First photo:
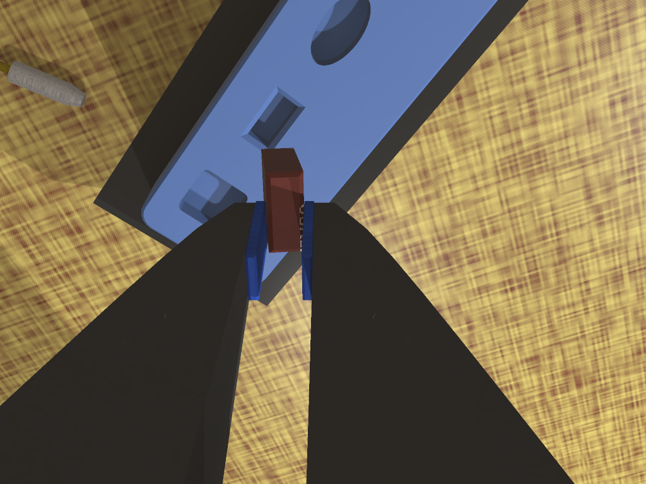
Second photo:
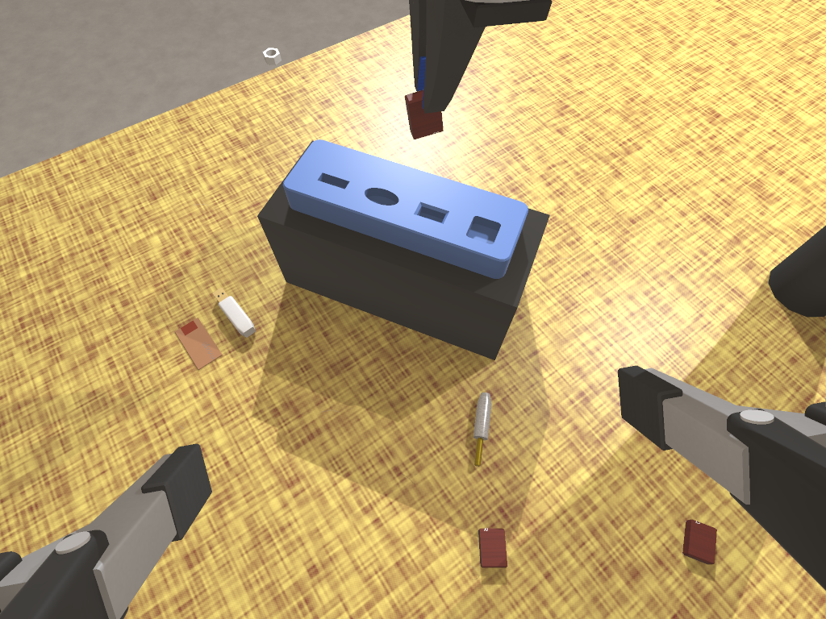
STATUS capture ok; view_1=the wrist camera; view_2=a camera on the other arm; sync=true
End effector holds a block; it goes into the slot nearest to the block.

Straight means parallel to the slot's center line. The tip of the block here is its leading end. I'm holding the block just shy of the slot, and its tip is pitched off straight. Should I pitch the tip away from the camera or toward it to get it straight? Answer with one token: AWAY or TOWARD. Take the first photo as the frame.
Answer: TOWARD

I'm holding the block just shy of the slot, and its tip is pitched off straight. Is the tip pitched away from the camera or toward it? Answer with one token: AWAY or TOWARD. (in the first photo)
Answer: AWAY

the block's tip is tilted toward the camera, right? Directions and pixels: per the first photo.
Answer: no

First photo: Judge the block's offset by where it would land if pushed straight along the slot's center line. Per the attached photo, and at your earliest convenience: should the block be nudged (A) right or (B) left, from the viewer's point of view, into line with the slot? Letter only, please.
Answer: B

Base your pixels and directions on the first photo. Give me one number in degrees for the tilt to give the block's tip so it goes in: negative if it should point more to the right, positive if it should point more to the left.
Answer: -4°

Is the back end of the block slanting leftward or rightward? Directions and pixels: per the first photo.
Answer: It slants rightward.

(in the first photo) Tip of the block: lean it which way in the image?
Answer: Right

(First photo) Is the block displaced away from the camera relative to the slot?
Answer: No

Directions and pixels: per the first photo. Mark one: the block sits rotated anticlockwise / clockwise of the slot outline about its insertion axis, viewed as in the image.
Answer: anticlockwise

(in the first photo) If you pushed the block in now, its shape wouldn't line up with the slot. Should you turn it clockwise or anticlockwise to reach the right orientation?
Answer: Turn it clockwise.

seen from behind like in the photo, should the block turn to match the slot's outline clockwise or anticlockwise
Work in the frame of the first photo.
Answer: clockwise
